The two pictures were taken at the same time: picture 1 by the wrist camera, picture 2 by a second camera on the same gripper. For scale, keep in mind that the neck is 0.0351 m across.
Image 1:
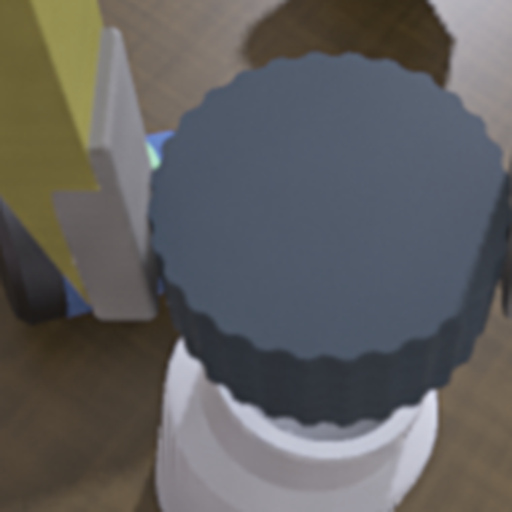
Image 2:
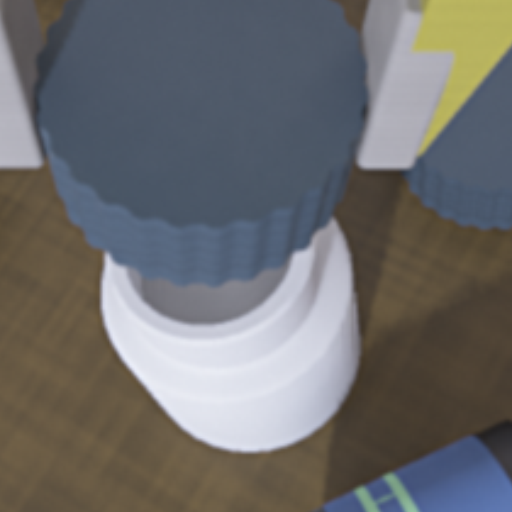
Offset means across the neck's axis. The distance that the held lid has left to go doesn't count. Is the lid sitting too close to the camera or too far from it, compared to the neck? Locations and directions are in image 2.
Too far
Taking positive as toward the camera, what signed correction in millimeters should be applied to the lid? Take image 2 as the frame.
+1 mm
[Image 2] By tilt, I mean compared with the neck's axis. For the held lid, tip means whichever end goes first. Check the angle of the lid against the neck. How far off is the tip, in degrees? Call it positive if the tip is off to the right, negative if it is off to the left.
-10°
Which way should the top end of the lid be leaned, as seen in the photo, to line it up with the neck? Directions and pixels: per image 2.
Left
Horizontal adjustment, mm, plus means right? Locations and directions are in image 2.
-4 mm
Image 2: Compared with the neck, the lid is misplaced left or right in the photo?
Right
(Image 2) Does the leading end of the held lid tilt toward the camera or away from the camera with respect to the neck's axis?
away
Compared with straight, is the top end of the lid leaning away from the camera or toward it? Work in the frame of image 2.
Toward
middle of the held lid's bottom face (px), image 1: [330, 279]
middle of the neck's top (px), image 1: [321, 355]
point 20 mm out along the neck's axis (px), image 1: [348, 288]
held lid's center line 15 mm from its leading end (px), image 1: [330, 212]
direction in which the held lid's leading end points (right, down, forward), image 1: [0.00, 0.39, 0.92]
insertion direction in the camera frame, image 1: [-0.18, 0.39, 0.90]
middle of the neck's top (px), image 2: [207, 243]
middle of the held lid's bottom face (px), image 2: [201, 150]
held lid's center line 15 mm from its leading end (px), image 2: [201, 91]
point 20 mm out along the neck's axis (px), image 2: [183, 187]
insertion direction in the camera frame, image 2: [0.19, 0.39, 0.90]
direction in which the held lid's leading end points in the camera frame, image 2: [0.00, 0.39, 0.92]
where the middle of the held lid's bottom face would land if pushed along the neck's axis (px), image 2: [229, 228]
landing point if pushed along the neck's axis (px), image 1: [298, 367]
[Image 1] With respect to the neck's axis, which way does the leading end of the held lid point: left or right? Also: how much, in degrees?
right, 10 deg
